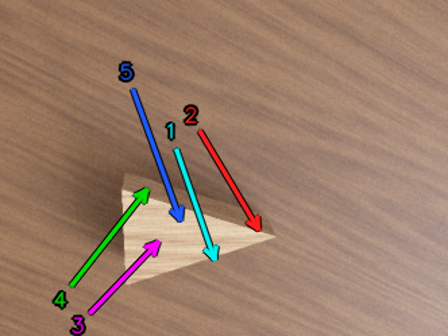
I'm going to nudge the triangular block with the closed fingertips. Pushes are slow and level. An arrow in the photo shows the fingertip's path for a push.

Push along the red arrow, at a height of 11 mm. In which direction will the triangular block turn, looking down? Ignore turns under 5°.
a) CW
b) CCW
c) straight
a
